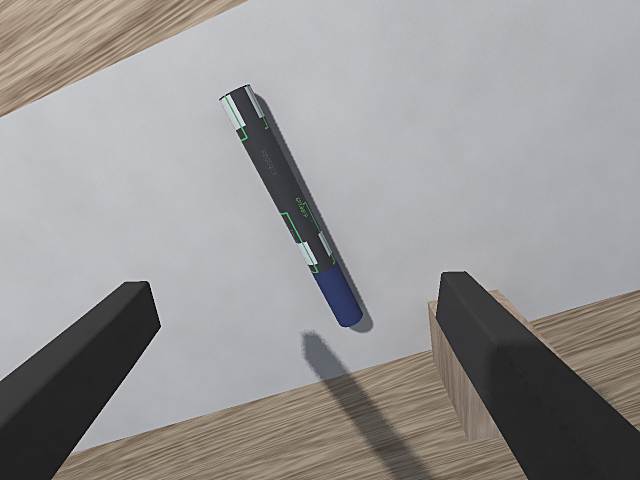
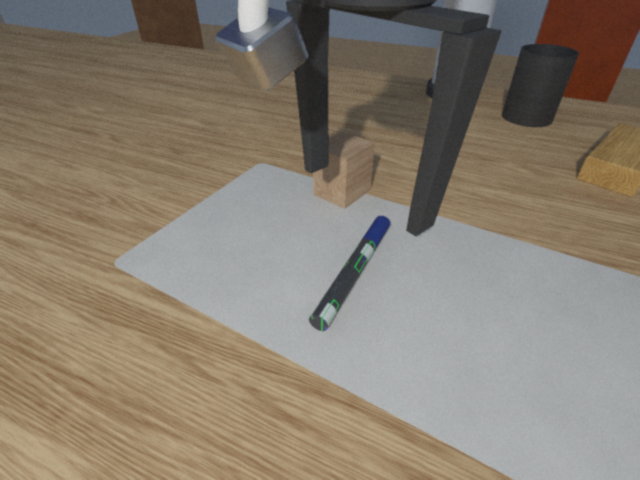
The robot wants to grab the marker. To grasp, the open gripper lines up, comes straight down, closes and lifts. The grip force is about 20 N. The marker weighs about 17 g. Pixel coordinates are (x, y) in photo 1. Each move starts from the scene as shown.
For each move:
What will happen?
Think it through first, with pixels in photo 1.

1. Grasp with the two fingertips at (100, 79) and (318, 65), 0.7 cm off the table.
Way in: clear.
The fingers overlap it by 0.9 cm from their tips.
They only catch its edge, so the first finger pushes it aside.
Answer: A finger catches its edge, and pushes it aside.

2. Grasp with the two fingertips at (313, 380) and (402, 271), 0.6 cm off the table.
Way in: clear.
The fingers overlap it by 1.1 cm from their tips.
They only catch its edge, so the first finger pushes it aside.
Answer: A finger catches its edge, and pushes it aside.

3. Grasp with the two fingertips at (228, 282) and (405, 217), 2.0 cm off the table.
Way in: clear.
Between the pads: nothing. They close 0.4 cm short of it.
Answer: The fingers miss it, and close on air.
